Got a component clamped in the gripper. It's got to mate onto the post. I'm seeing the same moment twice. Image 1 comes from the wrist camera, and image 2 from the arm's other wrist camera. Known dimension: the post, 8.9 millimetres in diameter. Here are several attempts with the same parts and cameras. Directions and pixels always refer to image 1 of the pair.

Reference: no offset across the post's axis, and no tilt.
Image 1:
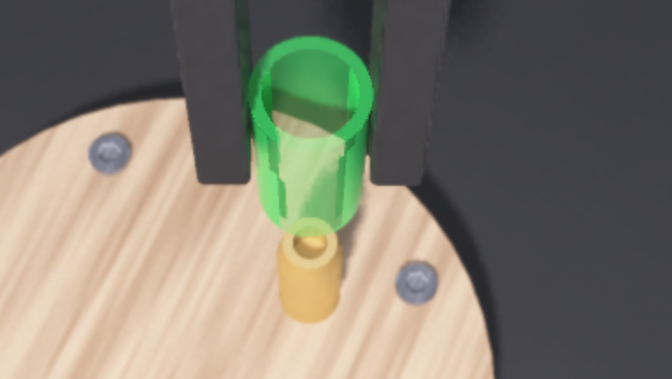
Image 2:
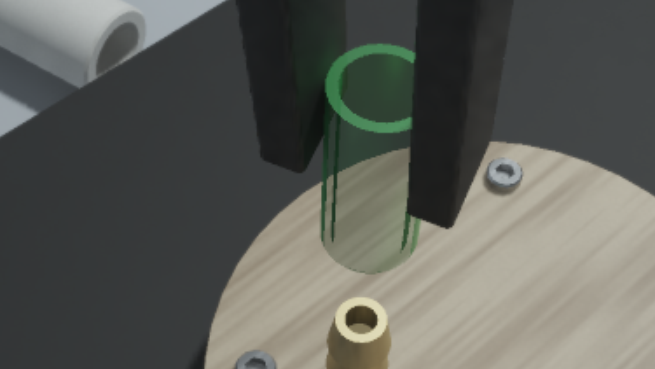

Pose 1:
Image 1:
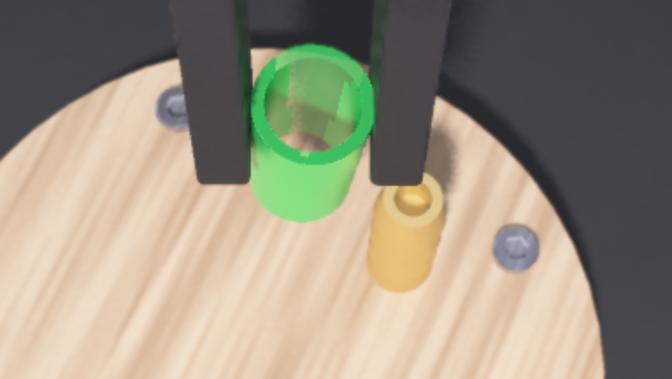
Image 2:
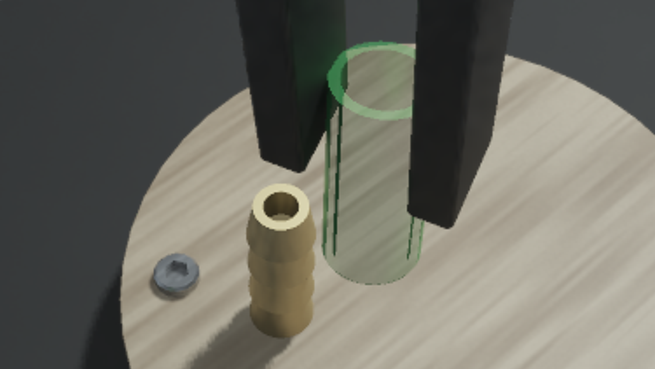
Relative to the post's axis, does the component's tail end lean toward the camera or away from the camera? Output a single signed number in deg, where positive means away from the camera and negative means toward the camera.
-6
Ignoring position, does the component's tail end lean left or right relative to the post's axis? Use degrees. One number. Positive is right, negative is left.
3
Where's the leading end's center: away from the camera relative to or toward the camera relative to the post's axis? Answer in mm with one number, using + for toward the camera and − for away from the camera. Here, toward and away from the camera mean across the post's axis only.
-1.0
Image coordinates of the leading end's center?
(300, 172)
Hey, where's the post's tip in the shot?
(413, 198)
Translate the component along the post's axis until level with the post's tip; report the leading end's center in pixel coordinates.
(301, 179)

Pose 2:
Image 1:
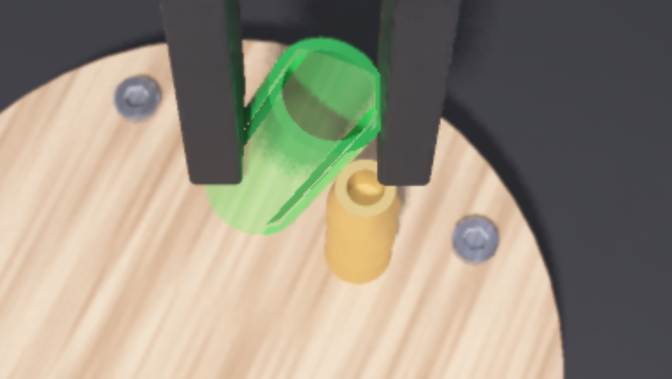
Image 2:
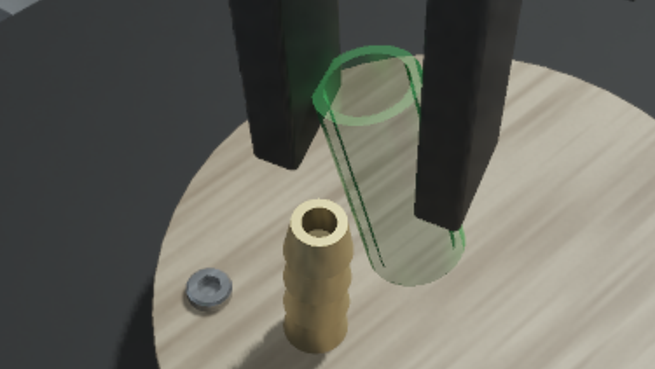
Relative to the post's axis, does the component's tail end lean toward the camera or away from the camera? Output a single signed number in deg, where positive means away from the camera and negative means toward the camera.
0
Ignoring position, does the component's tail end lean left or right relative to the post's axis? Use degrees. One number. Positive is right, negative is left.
17
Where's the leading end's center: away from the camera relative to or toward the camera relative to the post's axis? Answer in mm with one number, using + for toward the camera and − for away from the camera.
0.5
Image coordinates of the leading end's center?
(255, 185)
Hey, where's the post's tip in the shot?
(365, 187)
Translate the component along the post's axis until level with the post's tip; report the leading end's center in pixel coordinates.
(256, 191)
